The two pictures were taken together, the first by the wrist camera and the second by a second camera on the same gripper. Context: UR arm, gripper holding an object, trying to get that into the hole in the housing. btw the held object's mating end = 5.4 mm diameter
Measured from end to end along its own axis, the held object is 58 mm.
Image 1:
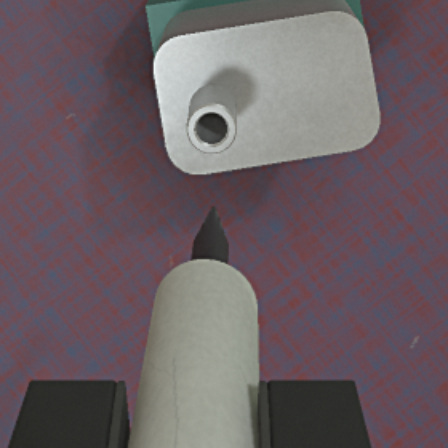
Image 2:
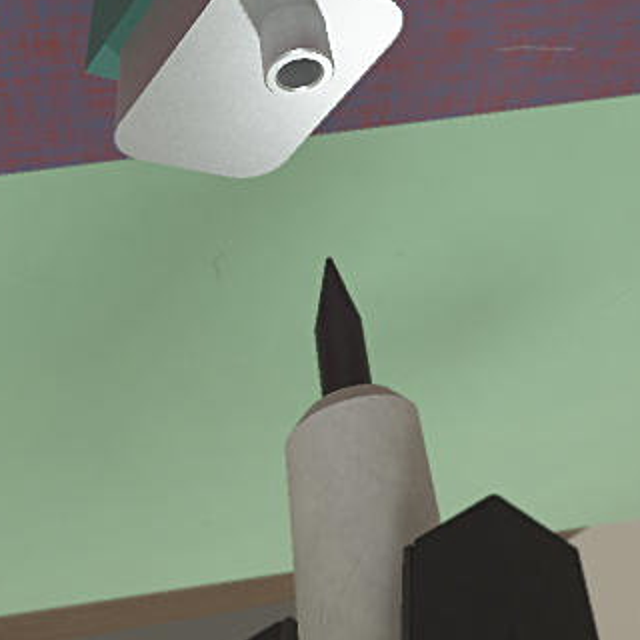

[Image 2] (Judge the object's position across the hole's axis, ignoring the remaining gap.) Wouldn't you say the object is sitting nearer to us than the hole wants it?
No

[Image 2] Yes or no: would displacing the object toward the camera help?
Yes

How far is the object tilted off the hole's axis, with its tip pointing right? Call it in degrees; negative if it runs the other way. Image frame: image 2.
+1

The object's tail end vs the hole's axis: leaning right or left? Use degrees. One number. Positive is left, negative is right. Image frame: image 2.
+1

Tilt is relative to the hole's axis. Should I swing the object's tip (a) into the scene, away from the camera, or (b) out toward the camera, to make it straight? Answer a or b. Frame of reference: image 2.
b

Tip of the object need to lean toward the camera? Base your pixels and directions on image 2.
Yes
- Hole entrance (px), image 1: (211, 129)
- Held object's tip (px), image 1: (213, 208)
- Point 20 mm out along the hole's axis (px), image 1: (208, 186)
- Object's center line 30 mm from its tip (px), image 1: (198, 394)
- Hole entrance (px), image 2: (300, 75)
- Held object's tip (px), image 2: (328, 259)
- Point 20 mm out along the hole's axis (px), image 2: (320, 195)
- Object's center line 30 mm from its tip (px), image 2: (372, 573)
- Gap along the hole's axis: 27.6 mm
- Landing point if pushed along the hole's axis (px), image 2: (299, 82)
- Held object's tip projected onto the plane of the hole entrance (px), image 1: (217, 124)

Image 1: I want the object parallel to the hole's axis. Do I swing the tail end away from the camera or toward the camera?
Toward

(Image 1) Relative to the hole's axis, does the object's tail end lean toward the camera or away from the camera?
Away
